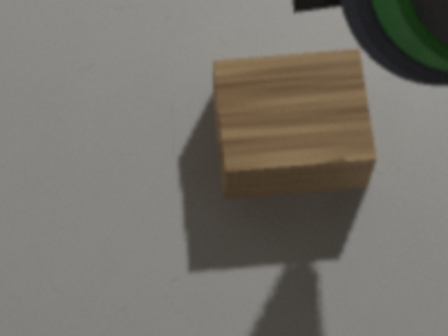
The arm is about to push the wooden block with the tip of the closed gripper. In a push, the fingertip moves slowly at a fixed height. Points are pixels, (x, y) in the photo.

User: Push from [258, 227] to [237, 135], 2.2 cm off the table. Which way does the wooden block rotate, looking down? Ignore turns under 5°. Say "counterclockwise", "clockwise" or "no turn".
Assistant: clockwise
